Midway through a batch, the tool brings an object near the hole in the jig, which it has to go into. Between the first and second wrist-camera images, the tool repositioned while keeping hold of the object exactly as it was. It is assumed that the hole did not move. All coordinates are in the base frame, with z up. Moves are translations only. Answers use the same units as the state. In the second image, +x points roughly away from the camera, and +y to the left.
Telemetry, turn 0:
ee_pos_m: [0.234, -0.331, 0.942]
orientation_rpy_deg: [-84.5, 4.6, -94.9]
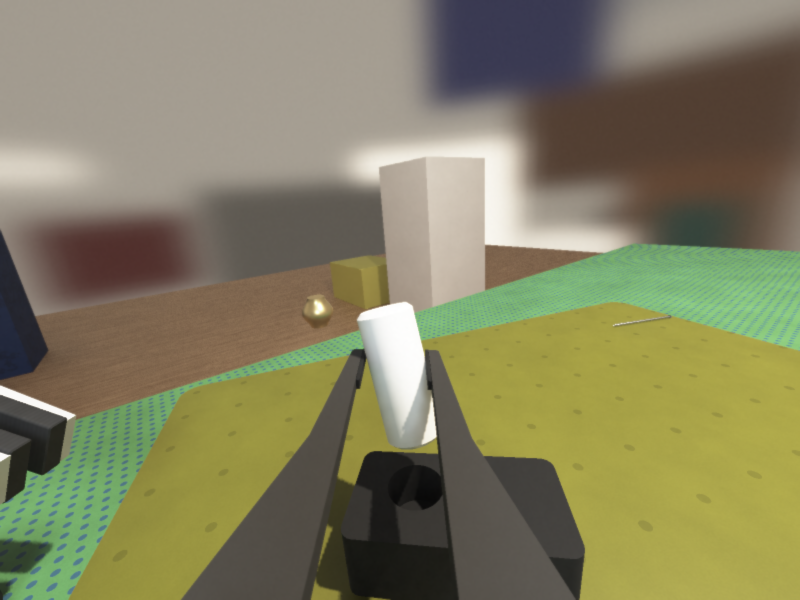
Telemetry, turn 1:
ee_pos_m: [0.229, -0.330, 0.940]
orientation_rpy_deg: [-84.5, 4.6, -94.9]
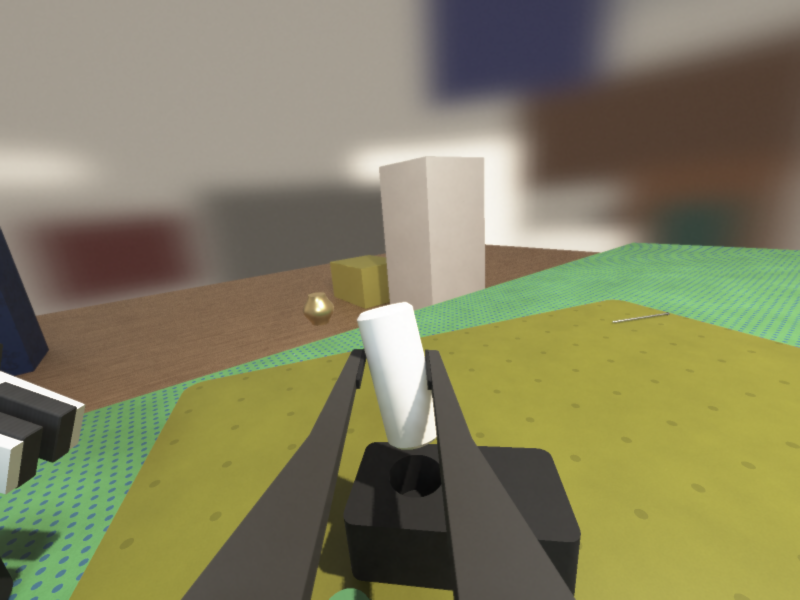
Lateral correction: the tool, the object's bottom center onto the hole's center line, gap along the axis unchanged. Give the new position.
[0.229, -0.329, 0.940]
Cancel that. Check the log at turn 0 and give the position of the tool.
[0.234, -0.331, 0.942]
